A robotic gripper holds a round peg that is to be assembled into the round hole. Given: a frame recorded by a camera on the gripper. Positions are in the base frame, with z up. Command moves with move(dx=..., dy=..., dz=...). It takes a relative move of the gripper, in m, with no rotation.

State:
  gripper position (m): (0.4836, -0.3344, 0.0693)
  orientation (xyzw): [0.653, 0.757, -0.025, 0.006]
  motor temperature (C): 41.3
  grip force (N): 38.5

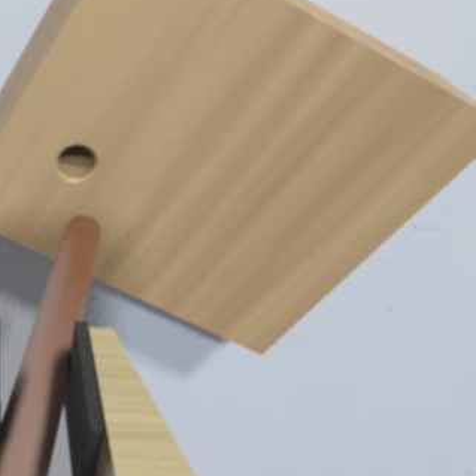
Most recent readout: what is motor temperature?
41.3 C
